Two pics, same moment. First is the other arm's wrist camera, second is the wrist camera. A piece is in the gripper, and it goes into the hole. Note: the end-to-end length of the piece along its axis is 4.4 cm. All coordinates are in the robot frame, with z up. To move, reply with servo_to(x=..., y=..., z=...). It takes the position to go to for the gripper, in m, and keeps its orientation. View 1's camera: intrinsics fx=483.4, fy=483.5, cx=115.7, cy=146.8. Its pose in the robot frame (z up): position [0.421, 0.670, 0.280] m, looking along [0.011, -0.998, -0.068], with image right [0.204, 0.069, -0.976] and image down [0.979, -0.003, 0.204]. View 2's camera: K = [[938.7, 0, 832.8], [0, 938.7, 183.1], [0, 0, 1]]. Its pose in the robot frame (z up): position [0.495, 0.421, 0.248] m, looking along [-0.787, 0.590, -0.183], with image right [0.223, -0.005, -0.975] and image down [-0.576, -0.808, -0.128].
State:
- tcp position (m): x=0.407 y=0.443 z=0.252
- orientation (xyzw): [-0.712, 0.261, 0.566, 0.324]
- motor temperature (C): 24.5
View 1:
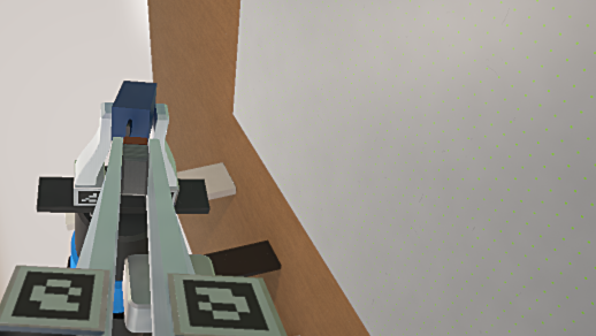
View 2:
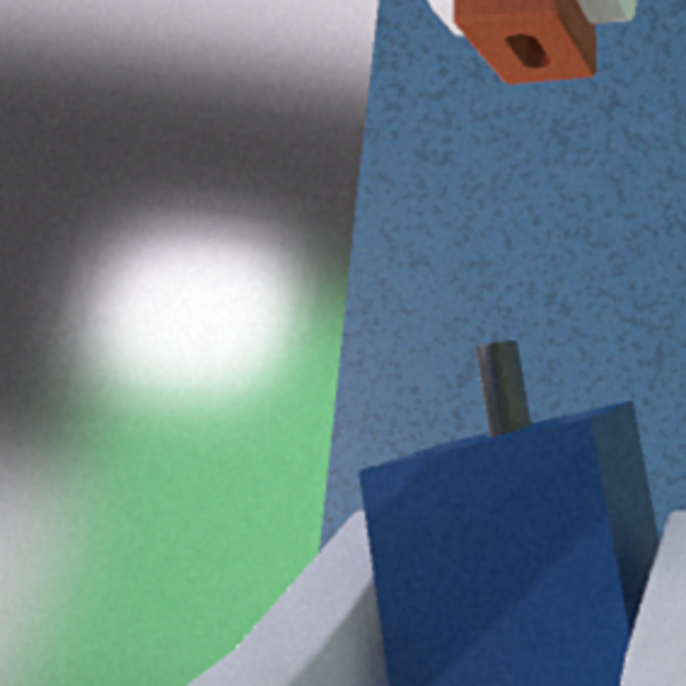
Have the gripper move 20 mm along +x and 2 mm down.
servo_to(x=0.427, y=0.443, z=0.250)

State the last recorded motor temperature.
24.5 C

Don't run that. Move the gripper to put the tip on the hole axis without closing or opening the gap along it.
servo_to(x=0.408, y=0.443, z=0.249)
